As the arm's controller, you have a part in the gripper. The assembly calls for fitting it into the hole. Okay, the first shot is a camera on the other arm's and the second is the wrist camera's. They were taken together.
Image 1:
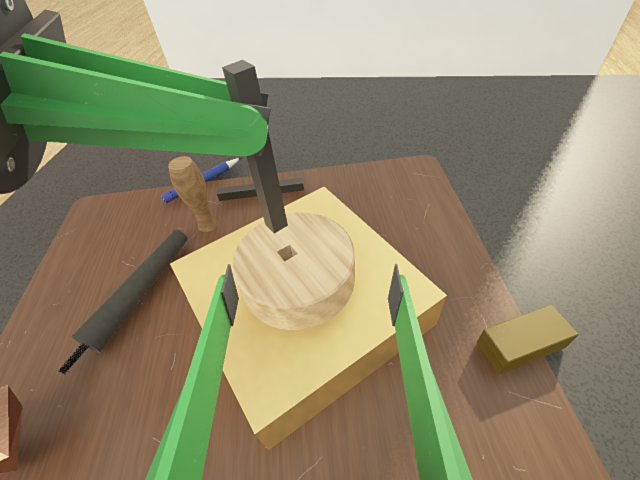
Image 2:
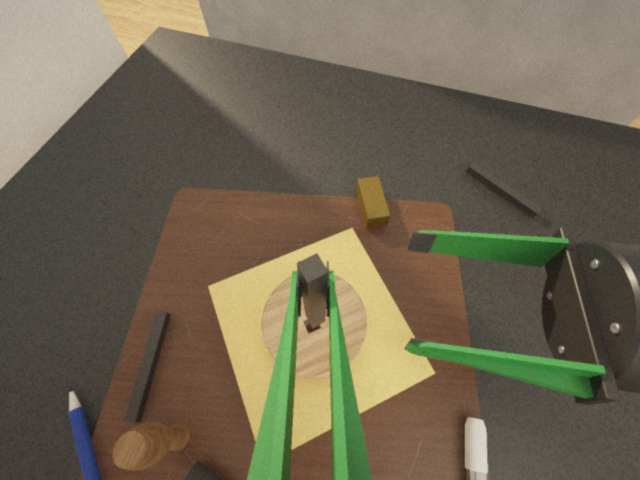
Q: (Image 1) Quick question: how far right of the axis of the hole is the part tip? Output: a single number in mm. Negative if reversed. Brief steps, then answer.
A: Tip at (276,225), hole at (287,252)
Gap along the axis ≈ 28.1 mm
Pushed straight in, it lands at (284,256)
Its miss has a component of 3.9 px left
Scale that way ≈ 1.62 px/mm
Offset = 3.9 / 1.62 = 2.4 mm
Final answer: -2.4
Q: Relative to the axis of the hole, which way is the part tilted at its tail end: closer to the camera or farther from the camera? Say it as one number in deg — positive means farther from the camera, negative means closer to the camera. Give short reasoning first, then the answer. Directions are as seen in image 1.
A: Tip at (276,225)
50 mm back along its center line: (258,149)
If it were straight, that would be at (258,149)
The difference has a component of 0.0 px closer to the camera
At about 1.22 px/mm, that's 0.0 / 1.22 = 0.0 mm
Its tail end leans asin(0.0 / 50) = 0° that way
Final answer: 0
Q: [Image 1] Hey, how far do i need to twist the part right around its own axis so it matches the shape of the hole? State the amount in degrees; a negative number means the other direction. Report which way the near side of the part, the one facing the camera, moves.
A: -5
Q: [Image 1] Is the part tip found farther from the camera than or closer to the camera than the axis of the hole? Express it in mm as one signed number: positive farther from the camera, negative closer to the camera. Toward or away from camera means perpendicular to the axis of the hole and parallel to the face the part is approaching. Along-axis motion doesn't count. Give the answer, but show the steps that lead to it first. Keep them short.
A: Tip at (276,225), hole at (287,252)
Gap along the axis ≈ 28.1 mm
Pushed straight in, it lands at (284,256)
Its miss has a component of 3.2 px closer to the camera
Scale that way ≈ 1.22 px/mm
Offset = 3.2 / 1.22 = 2.6 mm
Final answer: -2.6
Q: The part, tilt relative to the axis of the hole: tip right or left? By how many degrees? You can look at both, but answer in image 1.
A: 0 deg
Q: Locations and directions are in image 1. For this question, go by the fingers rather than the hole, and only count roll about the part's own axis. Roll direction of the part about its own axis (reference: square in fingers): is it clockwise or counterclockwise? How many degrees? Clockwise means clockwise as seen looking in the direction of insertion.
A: counterclockwise, 29 deg
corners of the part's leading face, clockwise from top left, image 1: (265,225), (278,217), (288,225), (274,233)
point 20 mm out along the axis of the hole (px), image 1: (282,230)
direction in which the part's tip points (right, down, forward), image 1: [0.08, 0.66, 0.74]
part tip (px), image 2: (315,318)
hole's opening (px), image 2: (312,324)
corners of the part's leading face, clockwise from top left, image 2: (305,315), (318,308), (325,321), (312,328)
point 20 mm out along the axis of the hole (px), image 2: (311,318)
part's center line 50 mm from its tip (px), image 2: (314,295)
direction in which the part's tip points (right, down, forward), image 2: [0.00, 0.45, 0.89]
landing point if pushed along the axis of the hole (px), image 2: (315,327)
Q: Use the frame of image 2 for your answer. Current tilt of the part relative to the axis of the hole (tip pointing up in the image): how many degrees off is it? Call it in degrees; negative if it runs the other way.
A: 0
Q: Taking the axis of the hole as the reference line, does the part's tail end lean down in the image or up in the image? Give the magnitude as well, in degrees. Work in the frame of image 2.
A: 0 deg
